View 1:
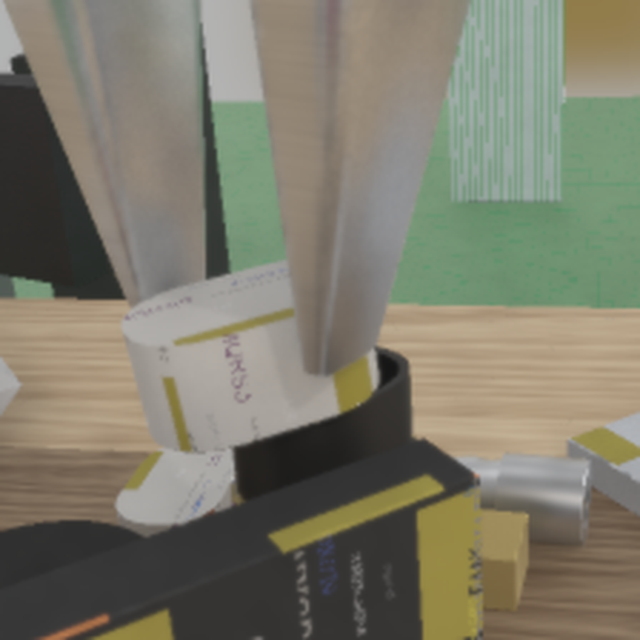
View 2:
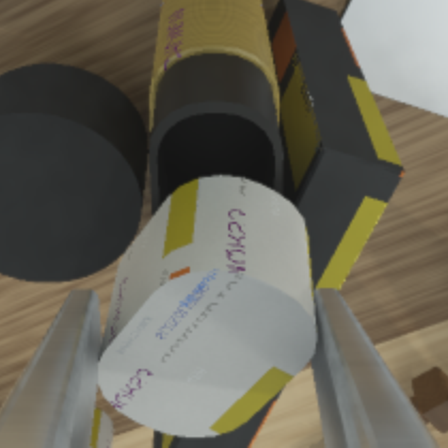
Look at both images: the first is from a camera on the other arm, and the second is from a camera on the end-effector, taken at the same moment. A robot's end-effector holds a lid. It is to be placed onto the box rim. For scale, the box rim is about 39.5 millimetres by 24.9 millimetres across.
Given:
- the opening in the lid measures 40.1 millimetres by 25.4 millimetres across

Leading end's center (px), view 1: [264, 400]

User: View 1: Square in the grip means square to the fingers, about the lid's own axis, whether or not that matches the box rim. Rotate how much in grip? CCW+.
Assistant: +31°
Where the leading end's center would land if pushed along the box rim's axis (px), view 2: [209, 249]

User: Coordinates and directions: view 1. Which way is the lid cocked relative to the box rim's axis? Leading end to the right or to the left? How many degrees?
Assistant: 5 degrees right
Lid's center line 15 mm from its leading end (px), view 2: [204, 329]
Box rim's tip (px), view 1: [320, 384]
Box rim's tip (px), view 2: [216, 191]
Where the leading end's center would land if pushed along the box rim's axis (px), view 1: [265, 410]
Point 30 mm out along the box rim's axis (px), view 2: [220, 331]

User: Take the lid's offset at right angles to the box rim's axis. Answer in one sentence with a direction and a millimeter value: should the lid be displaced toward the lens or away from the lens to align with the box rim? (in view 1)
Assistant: It should be displaced 9 mm away from the lens.

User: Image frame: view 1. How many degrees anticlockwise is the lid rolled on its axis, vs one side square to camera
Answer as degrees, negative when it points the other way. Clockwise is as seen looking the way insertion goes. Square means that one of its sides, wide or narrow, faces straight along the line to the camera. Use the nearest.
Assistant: 10
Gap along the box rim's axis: 2 mm
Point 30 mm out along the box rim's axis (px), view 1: [308, 236]
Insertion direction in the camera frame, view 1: [0.05, 0.91, 0.41]
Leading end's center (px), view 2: [209, 257]

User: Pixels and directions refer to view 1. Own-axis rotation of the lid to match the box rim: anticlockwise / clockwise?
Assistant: Anticlockwise

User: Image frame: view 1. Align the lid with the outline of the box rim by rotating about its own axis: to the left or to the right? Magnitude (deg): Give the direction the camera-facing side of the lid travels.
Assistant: 31 degrees right

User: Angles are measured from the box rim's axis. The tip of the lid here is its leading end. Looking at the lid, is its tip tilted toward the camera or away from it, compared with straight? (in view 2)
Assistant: toward

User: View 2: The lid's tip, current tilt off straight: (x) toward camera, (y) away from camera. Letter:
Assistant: x
